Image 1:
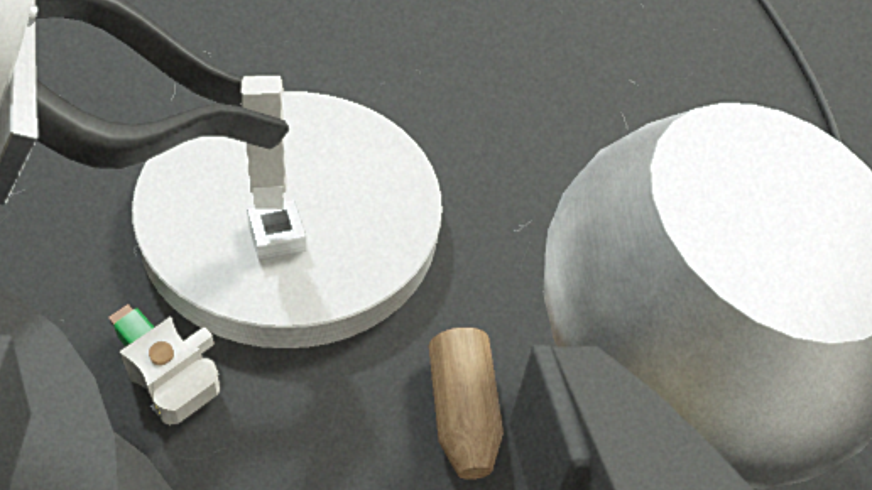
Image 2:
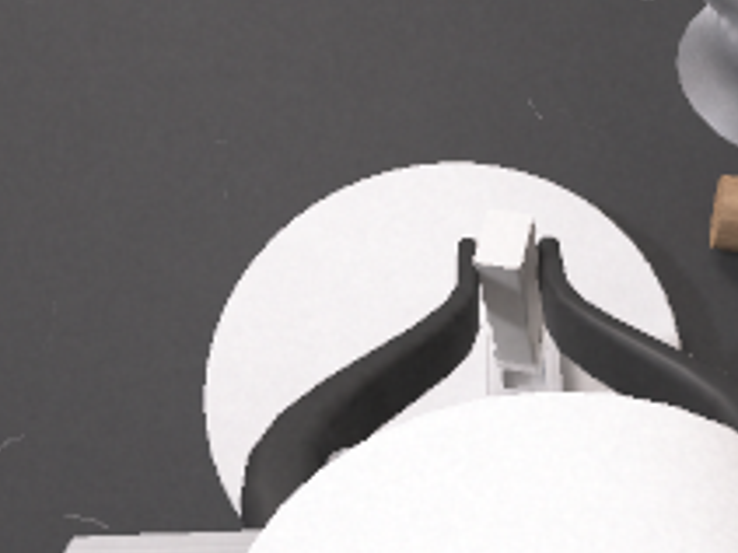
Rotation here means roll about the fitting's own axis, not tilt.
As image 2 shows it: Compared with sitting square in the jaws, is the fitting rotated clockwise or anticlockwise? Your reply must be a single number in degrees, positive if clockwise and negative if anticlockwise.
+14.6

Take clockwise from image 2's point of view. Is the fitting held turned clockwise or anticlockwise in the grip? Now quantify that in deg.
clockwise, 14.6 degrees

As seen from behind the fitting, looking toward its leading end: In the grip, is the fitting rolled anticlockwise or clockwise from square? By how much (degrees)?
clockwise, 14.6 degrees
